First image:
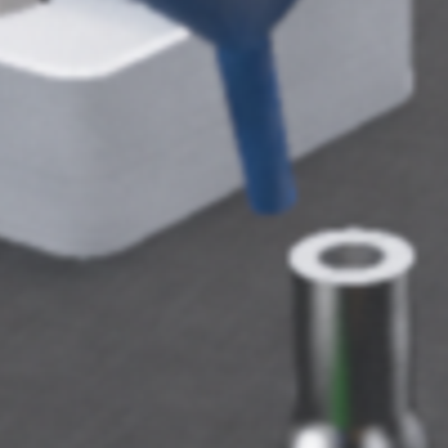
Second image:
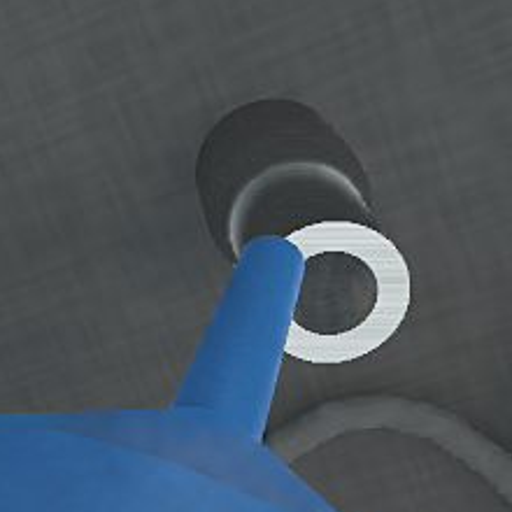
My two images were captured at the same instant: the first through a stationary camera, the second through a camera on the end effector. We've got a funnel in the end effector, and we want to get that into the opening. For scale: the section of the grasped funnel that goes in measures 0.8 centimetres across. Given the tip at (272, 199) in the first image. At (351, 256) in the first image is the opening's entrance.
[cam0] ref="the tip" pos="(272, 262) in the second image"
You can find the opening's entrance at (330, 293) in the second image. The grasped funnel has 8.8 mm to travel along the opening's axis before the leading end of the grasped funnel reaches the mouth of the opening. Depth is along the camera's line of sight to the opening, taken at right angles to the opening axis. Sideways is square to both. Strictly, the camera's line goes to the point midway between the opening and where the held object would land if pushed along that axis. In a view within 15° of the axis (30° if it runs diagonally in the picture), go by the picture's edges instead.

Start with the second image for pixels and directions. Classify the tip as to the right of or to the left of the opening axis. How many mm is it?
4.1 mm left

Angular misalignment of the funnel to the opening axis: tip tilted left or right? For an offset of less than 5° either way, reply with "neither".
Right

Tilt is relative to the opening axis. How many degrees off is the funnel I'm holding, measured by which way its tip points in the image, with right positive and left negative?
20°

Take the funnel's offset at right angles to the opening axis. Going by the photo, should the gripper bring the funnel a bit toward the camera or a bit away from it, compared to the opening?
A bit away from the camera, 9.7 mm.
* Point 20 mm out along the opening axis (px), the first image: (348, 121)
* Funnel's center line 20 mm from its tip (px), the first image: (251, 89)
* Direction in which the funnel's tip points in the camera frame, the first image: [0.10, 0.74, 0.66]
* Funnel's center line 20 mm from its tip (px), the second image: (231, 377)
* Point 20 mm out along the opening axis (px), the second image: (372, 378)
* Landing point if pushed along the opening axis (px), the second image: (260, 232)
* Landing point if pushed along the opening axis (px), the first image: (274, 258)

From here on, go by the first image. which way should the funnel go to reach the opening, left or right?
right

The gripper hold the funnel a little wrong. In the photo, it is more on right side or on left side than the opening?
Left side
